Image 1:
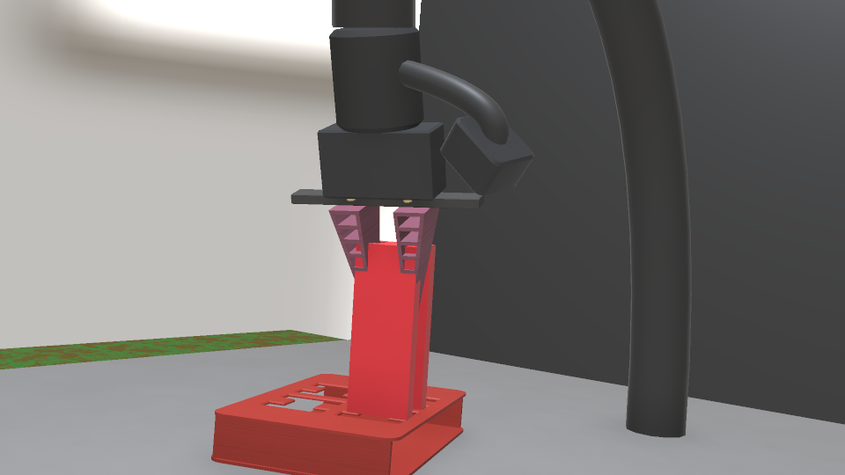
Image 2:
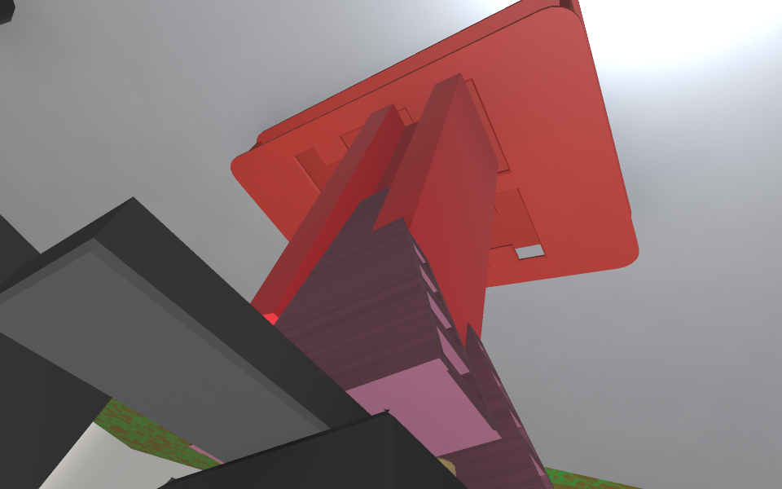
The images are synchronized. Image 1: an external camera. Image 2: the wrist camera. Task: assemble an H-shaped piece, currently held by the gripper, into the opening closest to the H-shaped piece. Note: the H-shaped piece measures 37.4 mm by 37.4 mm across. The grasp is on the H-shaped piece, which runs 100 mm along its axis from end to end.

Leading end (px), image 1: [387, 409]
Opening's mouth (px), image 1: [377, 413]
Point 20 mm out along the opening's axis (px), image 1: [379, 380]
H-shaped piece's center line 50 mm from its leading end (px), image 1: [392, 327]
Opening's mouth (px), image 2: [444, 145]
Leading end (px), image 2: [435, 137]
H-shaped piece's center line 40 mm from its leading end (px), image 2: [414, 197]
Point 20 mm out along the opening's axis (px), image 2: [433, 173]
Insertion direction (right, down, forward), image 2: [0.28, -0.67, 0.69]
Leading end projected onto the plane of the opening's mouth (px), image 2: [436, 133]
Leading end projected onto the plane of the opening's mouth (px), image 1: [386, 414]
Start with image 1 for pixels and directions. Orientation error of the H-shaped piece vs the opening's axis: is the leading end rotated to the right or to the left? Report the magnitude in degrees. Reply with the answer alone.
Right, 1 degree
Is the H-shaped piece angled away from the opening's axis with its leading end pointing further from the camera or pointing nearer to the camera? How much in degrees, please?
Further, 2 degrees
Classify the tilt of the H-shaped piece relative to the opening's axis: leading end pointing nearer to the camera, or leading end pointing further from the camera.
Further
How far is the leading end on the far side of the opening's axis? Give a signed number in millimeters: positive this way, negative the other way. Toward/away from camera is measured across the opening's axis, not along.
-1.4
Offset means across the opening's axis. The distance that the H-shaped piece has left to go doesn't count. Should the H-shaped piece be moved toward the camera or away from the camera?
away from the camera
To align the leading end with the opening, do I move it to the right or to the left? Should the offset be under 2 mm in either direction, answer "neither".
Left
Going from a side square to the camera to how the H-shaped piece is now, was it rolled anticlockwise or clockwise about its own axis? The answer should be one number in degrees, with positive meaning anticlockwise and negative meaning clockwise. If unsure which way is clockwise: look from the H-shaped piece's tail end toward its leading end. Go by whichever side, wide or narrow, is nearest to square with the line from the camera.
-19
